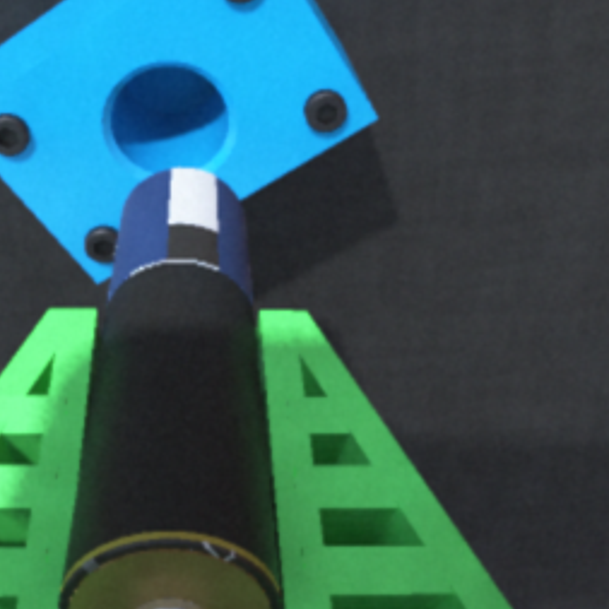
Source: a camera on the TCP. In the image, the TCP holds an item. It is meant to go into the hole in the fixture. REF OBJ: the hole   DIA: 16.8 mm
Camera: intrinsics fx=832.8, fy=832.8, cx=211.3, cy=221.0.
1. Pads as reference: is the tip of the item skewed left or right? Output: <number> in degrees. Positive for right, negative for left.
1
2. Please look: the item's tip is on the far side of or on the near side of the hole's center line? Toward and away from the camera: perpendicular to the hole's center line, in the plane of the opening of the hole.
Far side
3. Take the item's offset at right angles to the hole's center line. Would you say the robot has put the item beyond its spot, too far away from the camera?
Yes
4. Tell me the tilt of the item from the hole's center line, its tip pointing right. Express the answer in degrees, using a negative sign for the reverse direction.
1
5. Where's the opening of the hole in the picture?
[169, 126]
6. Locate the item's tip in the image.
[183, 221]
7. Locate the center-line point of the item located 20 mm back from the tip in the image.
[179, 328]
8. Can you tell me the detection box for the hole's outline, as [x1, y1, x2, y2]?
[109, 69, 229, 179]
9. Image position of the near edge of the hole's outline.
[170, 68]
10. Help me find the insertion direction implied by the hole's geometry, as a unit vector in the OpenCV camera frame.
[-0.03, -0.51, 0.86]
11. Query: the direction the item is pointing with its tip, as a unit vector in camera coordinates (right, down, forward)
[-0.01, -0.50, 0.86]
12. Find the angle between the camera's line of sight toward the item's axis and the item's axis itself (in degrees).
30
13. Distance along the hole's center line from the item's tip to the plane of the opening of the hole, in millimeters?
24 mm
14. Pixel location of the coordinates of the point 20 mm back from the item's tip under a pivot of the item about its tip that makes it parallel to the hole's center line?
[182, 328]
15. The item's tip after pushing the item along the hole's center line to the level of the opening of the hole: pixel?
[183, 133]
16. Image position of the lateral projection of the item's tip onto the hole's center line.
[166, 213]
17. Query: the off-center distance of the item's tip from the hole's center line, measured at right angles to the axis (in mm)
2
